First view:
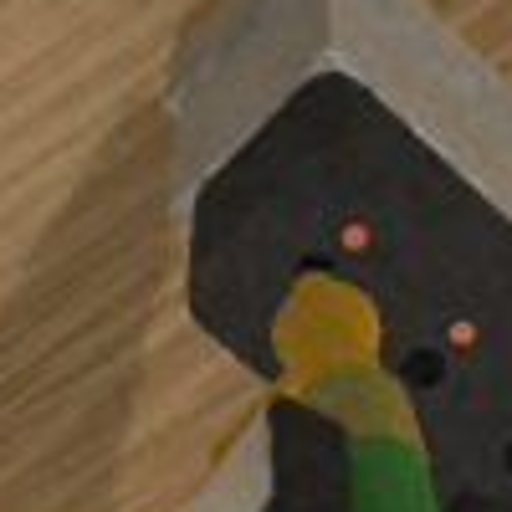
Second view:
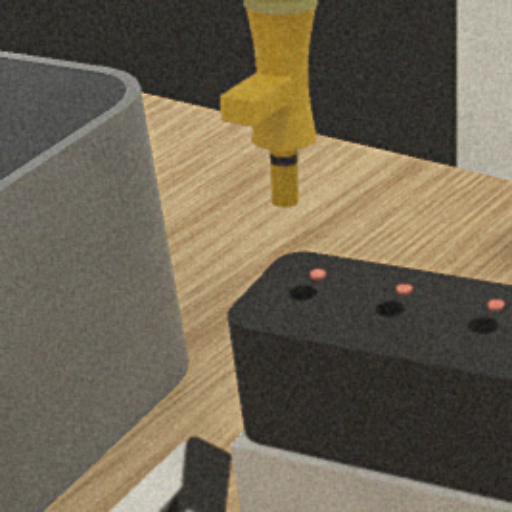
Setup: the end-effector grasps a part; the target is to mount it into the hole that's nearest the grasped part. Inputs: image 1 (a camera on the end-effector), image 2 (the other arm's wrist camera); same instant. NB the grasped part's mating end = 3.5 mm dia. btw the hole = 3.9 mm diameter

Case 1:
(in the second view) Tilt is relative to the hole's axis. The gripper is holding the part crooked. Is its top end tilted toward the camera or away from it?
away

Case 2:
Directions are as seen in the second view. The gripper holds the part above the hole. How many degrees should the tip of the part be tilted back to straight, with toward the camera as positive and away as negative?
-2.7°

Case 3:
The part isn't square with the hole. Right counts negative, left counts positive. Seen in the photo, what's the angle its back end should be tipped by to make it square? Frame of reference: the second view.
4.4°

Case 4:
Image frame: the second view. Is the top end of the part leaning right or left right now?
Right

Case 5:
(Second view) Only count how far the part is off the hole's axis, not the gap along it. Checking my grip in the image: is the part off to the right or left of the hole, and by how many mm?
Left, 1.1 mm

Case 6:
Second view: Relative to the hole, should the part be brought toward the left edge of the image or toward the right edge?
It should be brought toward the right edge.

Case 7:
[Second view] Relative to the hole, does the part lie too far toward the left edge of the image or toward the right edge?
It lies too far toward the left edge.

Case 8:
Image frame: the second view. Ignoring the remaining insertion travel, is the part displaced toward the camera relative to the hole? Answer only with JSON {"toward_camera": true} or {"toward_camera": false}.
{"toward_camera": false}
